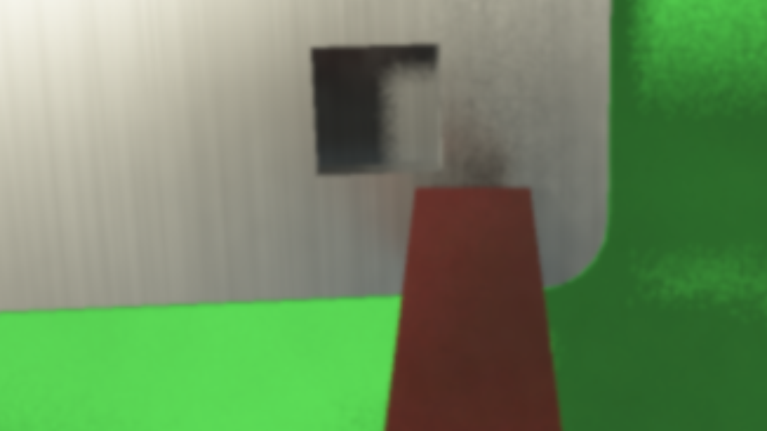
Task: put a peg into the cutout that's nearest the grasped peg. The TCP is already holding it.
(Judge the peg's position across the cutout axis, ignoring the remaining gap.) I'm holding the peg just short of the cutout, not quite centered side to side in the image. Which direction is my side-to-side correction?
Leftward.

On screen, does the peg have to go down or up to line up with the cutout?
Up

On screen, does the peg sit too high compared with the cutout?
No

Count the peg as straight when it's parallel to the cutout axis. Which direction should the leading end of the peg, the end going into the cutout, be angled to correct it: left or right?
left

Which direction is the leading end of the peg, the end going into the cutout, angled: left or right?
right

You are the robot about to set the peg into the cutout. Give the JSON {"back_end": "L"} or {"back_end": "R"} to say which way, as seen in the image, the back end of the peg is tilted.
{"back_end": "L"}

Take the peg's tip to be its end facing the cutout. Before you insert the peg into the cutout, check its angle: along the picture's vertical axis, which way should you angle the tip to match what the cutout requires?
Down

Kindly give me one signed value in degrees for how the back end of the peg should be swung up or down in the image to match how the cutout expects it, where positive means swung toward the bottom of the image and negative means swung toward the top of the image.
-3°

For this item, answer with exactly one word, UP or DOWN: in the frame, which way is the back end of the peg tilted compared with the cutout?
DOWN
